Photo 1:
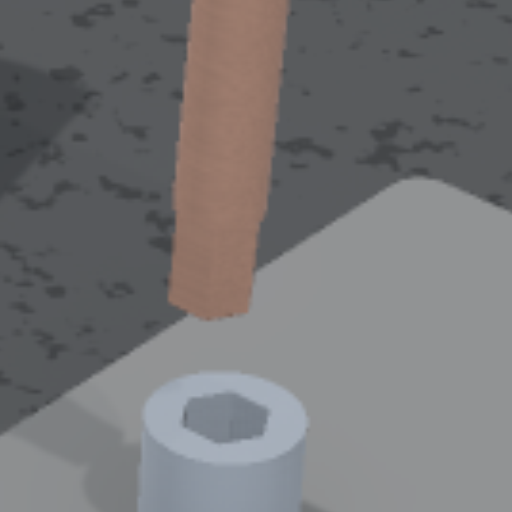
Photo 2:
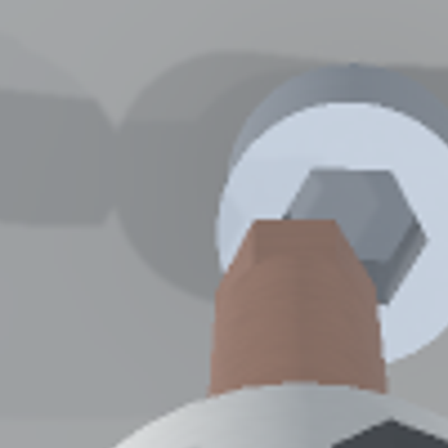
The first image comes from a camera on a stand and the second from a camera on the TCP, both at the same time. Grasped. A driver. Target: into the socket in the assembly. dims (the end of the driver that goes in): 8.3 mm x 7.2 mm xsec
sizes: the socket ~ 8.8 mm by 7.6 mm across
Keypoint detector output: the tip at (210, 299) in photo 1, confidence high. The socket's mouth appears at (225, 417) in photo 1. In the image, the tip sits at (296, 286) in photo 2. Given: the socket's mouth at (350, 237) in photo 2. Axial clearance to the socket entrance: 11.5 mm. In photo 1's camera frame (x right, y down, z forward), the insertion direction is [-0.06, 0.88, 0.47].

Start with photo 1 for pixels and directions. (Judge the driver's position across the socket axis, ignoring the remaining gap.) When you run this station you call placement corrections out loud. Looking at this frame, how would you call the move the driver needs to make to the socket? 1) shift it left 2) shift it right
2

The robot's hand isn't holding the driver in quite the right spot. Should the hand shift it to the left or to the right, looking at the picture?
It should shift it to the right.

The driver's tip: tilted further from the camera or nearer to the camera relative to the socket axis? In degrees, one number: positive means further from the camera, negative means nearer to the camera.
1

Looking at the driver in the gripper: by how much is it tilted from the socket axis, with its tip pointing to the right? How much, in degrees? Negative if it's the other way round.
-2

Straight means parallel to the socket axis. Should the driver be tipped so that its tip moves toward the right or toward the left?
Its tip should move toward the right.

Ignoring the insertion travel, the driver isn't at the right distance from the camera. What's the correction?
Bring it closer to the camera.

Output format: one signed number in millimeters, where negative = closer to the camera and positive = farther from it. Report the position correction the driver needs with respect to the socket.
-1.7

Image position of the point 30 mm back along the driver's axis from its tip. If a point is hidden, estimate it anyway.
(239, 11)

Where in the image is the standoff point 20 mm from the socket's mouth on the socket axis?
(238, 229)

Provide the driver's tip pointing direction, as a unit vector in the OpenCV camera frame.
[-0.09, 0.87, 0.49]

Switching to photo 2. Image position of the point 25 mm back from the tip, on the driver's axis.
(299, 429)

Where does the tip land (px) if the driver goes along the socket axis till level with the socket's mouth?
(302, 233)

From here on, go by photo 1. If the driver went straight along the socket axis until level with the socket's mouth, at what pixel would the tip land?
(203, 405)

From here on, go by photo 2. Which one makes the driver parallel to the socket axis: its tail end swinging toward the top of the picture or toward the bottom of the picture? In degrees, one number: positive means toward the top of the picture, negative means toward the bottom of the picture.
0

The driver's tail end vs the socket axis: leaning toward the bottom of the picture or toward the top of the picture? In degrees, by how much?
0°
